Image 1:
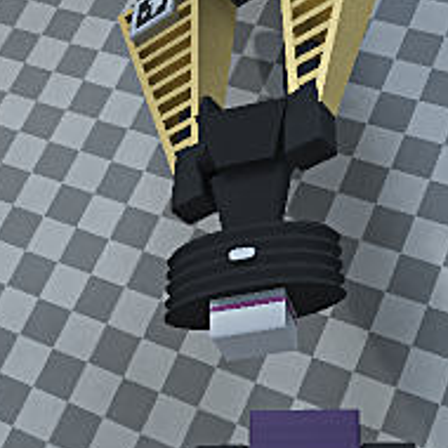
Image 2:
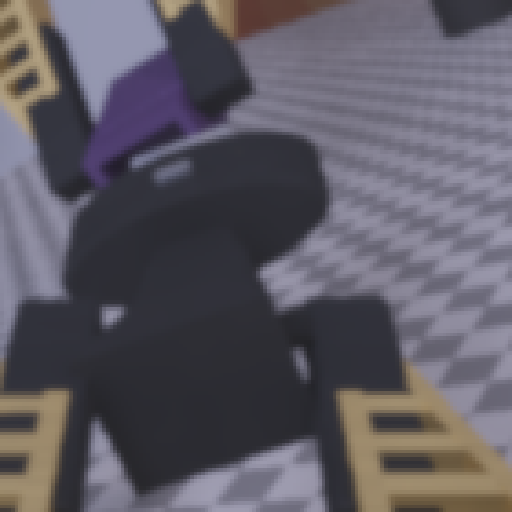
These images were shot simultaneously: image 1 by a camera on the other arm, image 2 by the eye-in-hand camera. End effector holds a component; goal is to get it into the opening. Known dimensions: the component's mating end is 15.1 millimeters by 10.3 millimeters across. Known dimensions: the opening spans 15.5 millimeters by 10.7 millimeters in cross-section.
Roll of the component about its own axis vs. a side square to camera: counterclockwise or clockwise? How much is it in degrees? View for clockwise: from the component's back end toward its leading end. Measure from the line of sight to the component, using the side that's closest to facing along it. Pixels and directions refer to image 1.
Clockwise, 15 degrees
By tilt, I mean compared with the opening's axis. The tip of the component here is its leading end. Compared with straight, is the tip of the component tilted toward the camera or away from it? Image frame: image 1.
The tip is tilted 3° toward the camera.
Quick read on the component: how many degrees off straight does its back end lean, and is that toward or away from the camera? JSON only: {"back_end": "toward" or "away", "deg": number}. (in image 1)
{"back_end": "away", "deg": 3}
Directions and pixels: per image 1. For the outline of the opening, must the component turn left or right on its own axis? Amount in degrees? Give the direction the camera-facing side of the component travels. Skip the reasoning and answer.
Right, 12 degrees
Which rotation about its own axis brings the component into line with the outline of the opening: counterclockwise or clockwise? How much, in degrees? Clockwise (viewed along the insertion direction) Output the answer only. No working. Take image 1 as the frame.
Counterclockwise, 12 degrees
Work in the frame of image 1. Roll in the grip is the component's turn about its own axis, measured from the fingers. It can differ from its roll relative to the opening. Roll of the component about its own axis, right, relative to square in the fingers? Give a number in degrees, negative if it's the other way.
21
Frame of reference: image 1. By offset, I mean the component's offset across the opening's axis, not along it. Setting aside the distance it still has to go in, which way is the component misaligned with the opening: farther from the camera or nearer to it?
Nearer
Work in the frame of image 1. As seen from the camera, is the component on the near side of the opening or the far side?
near
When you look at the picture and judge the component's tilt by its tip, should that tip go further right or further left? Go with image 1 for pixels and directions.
The tip should go further left.
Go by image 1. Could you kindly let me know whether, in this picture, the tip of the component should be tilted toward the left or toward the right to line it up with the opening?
The tip should be tilted toward the left.
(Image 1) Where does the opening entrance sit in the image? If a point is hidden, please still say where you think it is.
(304, 424)
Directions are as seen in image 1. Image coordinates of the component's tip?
(254, 344)
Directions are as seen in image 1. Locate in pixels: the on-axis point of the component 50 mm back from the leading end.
(250, 155)
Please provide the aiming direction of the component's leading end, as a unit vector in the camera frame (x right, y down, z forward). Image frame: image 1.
[0.06, 0.83, -0.56]
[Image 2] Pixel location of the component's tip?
(192, 169)
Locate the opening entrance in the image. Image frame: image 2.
(154, 168)
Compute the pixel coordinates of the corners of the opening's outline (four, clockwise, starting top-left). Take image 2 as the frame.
(97, 166), (175, 119), (211, 170), (134, 216)
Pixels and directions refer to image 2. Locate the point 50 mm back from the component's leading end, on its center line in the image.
(199, 360)
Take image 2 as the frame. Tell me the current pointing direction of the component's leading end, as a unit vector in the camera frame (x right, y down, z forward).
[-0.01, -0.34, 0.94]
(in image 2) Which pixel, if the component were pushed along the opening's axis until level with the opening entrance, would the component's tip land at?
(196, 130)
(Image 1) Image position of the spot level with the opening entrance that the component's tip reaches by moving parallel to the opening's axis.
(252, 421)
